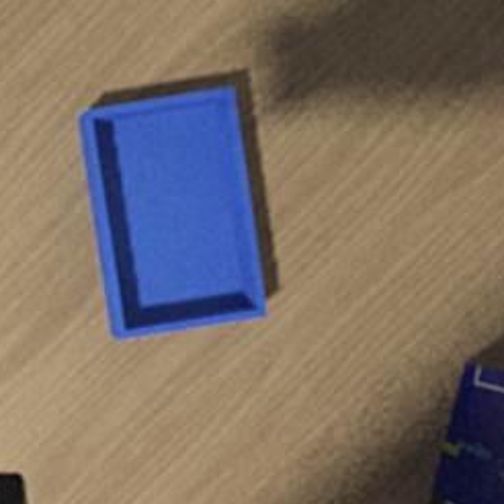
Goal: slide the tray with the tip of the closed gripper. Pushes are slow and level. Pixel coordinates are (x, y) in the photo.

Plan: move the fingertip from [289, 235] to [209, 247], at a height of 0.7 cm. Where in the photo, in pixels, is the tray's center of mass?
[168, 215]

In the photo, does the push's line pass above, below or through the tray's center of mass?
Below it

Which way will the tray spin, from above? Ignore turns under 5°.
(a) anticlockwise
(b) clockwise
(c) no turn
b
